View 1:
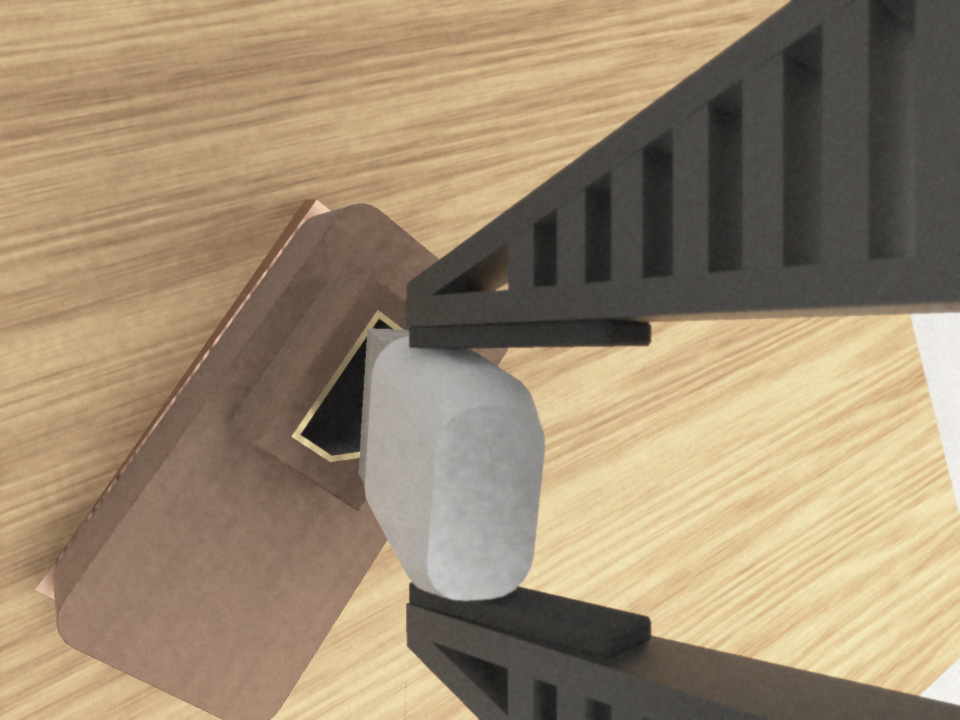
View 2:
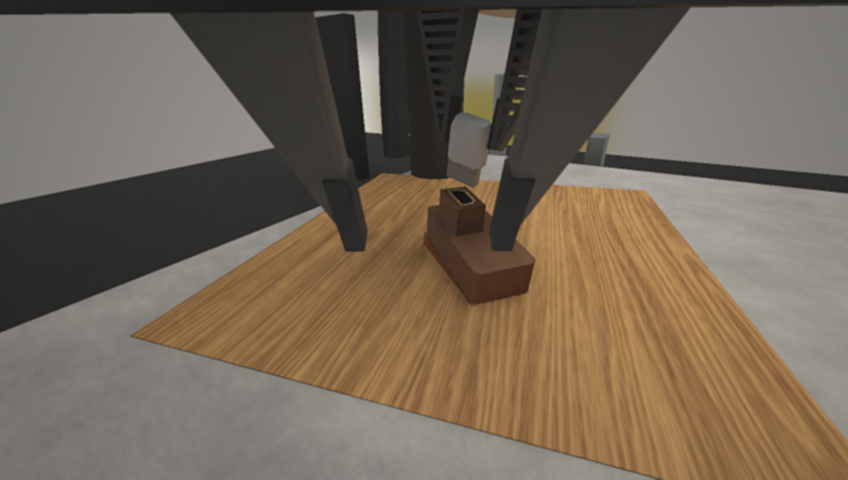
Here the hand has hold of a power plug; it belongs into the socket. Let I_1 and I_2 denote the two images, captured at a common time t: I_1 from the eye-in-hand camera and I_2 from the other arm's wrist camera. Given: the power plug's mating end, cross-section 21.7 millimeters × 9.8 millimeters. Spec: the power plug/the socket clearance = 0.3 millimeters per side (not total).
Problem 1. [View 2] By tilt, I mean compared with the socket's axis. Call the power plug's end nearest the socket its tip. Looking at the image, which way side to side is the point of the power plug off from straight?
Left

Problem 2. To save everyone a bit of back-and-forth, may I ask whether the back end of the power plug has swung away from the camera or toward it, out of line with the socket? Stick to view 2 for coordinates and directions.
Toward

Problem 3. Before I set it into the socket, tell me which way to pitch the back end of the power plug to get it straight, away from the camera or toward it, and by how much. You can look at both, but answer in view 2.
Away from the camera by 12°

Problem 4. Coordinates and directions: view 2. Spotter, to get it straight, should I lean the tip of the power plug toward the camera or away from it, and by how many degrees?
Toward the camera, 12°

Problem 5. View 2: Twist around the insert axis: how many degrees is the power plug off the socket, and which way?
34°, counterclockwise

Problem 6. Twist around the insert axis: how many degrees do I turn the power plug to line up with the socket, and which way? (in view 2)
34°, clockwise
